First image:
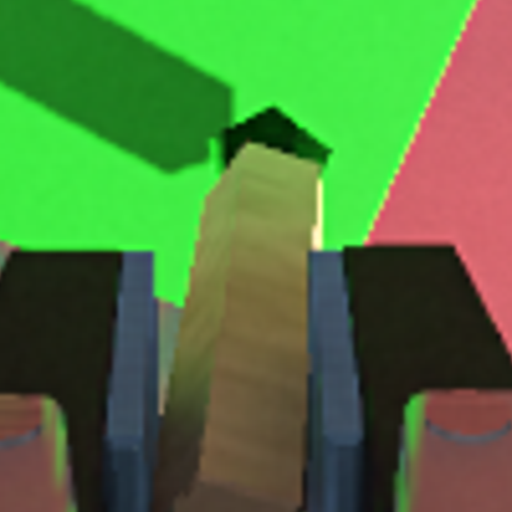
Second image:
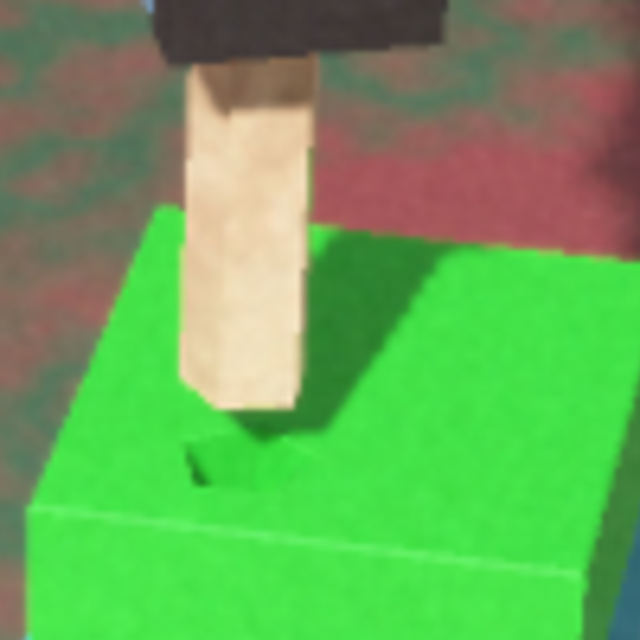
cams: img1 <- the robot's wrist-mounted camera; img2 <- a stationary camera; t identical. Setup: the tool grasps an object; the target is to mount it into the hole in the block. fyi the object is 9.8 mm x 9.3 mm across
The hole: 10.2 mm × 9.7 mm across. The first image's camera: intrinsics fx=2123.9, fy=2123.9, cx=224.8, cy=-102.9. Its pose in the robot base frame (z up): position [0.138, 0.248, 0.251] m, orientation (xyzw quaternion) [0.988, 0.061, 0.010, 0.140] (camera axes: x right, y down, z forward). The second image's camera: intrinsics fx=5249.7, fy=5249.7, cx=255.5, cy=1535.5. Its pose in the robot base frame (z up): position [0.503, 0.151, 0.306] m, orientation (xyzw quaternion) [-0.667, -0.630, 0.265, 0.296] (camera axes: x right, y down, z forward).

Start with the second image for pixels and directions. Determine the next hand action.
Swing the object's back end 4° nearer to the camera, pivoting on its tip. Roll it 23° clockwise, as seen from its back end. Then guide it straight in.
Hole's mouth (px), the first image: (266, 164)
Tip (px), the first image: (267, 197)
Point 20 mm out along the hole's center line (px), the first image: (272, 272)
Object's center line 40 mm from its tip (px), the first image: (240, 442)
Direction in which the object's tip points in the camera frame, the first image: [0.06, -0.24, 0.97]
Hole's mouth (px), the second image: (245, 458)
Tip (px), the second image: (245, 386)
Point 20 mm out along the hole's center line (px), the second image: (250, 226)
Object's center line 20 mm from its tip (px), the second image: (256, 140)
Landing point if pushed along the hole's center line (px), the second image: (243, 458)
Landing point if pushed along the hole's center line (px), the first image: (266, 165)
